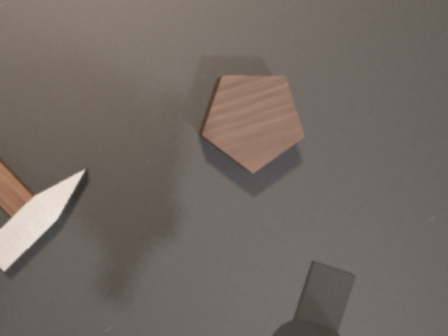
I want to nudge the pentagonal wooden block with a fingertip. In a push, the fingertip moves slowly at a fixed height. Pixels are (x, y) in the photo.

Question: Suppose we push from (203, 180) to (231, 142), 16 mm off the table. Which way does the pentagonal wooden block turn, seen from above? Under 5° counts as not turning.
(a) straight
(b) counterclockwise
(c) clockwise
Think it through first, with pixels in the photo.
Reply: In the photo, it goes mostly up.
The center of mass is at (249, 119).
The push's line passes through the center of mass.
Pushing up, through the center of mass, slides it with almost no turn.
Answer: a
